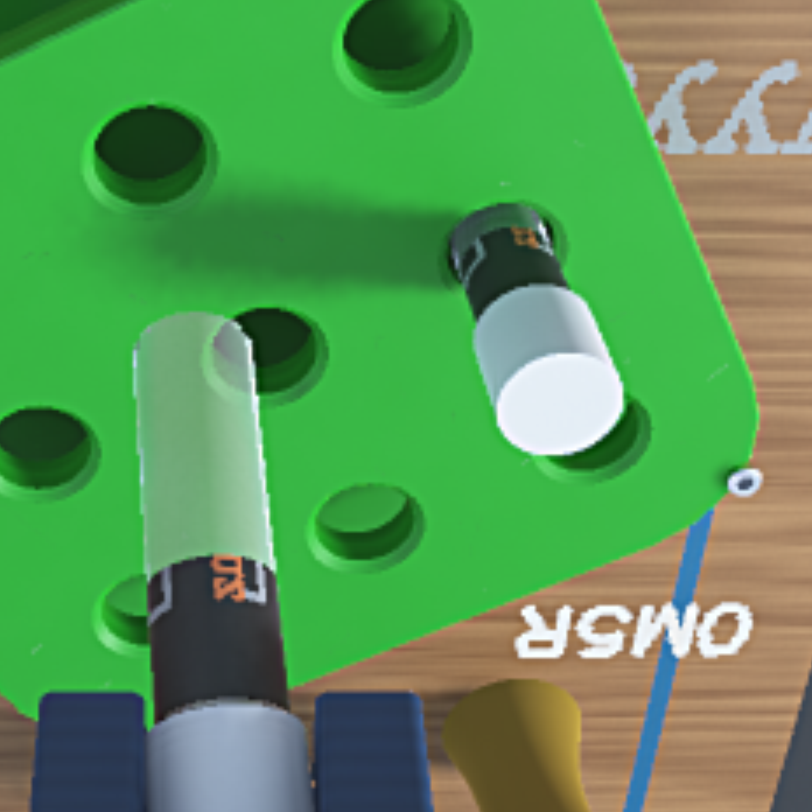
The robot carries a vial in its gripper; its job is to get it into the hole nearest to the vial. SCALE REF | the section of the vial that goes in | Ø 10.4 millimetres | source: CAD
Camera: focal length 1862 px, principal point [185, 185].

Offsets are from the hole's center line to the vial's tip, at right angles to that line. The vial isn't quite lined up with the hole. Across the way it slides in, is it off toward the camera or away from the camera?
toward
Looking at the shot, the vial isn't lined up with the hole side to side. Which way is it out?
Right
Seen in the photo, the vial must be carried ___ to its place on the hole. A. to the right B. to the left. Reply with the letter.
B
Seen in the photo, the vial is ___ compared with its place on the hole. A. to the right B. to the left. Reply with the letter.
A
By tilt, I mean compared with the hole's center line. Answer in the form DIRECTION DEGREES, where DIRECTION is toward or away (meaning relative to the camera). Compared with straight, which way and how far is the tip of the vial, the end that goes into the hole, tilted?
toward 21
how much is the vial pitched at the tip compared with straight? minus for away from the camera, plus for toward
+21°
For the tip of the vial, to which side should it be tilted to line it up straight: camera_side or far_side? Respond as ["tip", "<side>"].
["tip", "far_side"]
